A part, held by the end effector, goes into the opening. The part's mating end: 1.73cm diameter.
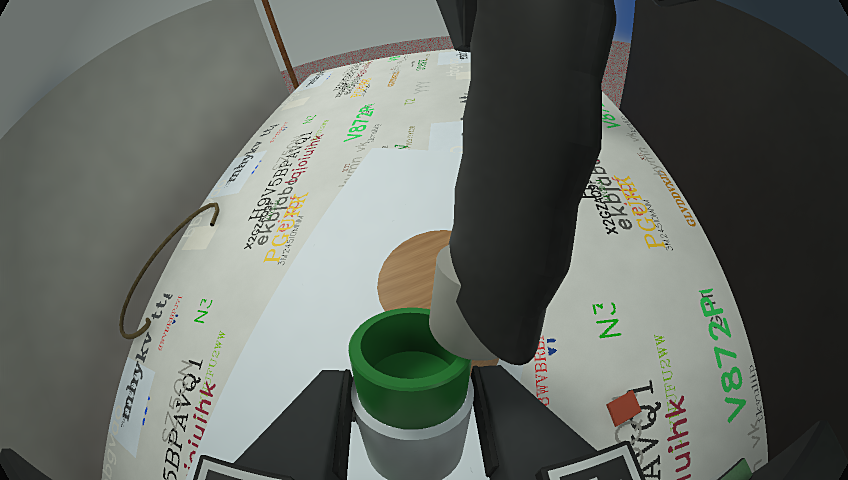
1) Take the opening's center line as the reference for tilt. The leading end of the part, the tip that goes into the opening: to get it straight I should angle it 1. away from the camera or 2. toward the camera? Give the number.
2

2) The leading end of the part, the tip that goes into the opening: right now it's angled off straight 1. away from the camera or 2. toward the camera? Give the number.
1

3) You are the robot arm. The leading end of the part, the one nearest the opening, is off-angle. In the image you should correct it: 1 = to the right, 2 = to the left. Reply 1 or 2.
1

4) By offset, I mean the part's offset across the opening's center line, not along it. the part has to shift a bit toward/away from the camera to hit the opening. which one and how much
toward, 4 mm

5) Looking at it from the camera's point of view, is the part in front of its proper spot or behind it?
behind

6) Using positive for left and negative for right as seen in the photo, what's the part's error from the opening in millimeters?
-12 mm

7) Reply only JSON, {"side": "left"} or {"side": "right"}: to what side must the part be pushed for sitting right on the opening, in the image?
{"side": "left"}
